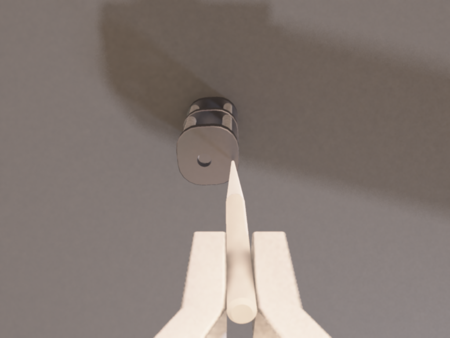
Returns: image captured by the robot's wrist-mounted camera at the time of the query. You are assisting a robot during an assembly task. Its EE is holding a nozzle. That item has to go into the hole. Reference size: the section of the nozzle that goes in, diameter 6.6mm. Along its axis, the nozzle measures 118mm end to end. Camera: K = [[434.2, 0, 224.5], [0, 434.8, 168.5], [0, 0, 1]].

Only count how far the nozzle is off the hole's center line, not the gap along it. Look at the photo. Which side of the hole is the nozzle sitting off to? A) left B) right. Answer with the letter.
B
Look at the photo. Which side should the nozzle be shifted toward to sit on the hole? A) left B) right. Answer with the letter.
A
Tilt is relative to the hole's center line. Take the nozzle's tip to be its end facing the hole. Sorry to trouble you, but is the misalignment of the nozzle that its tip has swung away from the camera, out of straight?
Yes
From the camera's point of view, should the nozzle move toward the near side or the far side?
Toward the far side.
